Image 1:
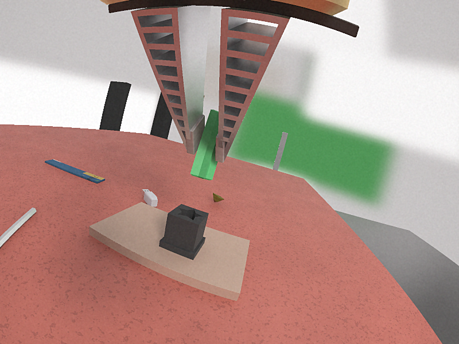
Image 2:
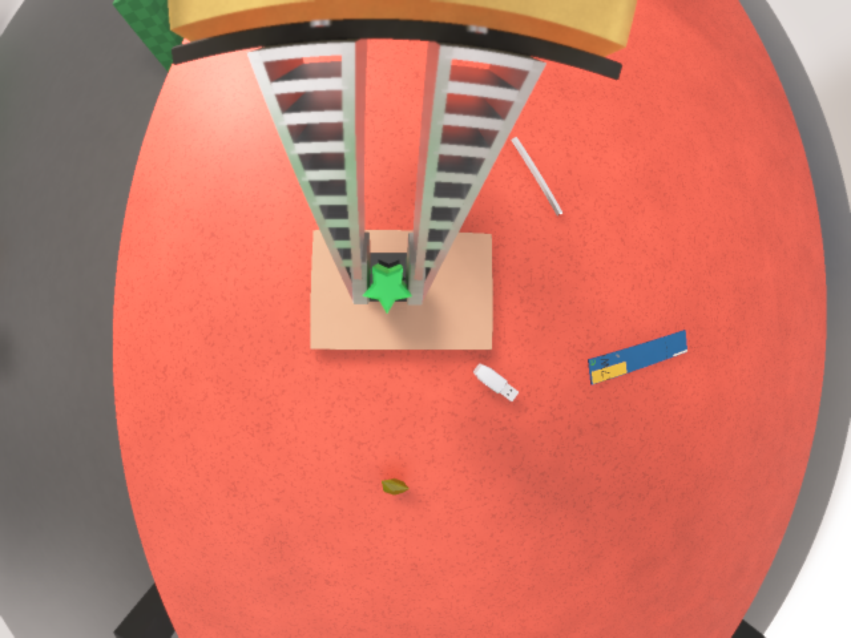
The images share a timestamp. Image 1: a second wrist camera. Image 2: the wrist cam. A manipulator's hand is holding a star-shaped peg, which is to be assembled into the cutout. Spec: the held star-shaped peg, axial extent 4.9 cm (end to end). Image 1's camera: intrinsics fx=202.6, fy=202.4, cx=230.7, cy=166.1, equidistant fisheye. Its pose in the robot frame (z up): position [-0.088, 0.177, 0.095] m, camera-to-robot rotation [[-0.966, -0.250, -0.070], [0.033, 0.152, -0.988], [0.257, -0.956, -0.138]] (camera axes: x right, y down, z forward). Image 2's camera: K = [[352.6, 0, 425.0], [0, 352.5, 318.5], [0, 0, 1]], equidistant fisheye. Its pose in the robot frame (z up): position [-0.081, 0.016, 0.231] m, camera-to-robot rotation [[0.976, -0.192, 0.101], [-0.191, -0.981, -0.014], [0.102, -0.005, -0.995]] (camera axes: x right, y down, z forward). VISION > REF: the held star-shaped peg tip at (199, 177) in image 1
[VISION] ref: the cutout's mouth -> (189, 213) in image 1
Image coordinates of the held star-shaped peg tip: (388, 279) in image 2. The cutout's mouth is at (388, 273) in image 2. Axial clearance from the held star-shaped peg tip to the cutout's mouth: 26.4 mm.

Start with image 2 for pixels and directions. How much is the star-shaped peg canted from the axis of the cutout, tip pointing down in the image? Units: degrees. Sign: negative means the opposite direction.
-10
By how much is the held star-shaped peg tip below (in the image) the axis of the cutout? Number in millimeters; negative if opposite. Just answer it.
6.1
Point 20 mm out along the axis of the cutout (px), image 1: (195, 187)
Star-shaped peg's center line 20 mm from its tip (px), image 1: (207, 150)
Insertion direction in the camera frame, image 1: [-0.26, 0.96, 0.14]
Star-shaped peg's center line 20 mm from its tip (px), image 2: (388, 282)
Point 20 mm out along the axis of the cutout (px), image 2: (388, 268)
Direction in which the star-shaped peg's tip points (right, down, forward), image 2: [-0.09, -0.18, 0.98]
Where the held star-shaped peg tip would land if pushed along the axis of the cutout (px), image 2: (388, 284)
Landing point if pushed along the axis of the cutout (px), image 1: (192, 210)
